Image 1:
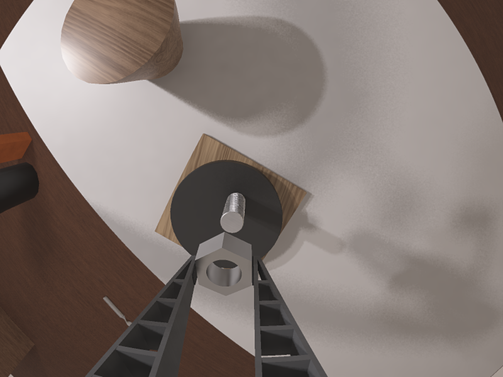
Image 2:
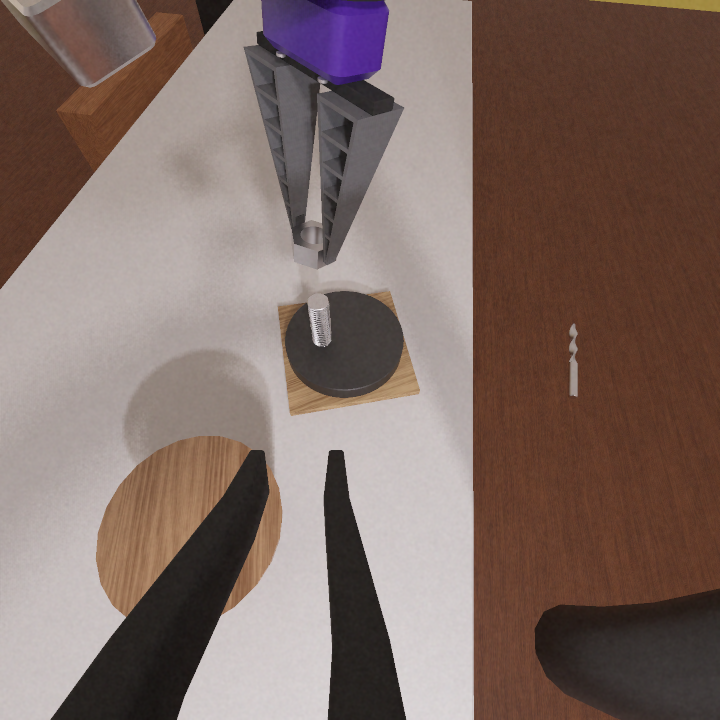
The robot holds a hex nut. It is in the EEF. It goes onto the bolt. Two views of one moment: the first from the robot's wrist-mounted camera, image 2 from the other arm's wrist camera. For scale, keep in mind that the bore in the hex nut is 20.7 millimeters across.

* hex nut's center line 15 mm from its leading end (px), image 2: [314, 237]
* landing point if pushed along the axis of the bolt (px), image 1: [232, 224]
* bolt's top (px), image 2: [318, 301]
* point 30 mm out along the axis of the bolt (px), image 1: [228, 237]
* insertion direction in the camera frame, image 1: [-0.01, -0.23, 0.97]
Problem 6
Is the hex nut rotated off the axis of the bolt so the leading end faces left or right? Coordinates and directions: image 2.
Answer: left
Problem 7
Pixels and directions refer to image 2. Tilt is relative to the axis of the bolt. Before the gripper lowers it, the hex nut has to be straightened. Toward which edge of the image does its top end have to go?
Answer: Left
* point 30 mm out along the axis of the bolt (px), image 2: [315, 278]
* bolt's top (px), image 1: [231, 222]
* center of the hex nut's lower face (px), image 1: [226, 256]
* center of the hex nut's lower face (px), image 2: [313, 253]
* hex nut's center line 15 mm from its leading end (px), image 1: [224, 271]
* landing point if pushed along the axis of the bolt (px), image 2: [318, 300]
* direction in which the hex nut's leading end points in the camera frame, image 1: [-0.02, -0.36, 0.93]
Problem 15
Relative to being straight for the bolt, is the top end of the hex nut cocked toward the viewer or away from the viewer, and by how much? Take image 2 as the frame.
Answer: Away from the viewer, 5°
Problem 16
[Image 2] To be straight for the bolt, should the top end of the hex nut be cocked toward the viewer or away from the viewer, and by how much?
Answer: Toward the viewer, 5°
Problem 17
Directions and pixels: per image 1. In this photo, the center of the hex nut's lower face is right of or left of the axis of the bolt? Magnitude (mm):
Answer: right, 0.8 mm
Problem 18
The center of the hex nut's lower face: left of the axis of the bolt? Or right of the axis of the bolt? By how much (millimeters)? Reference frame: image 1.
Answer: right, 0.8 mm
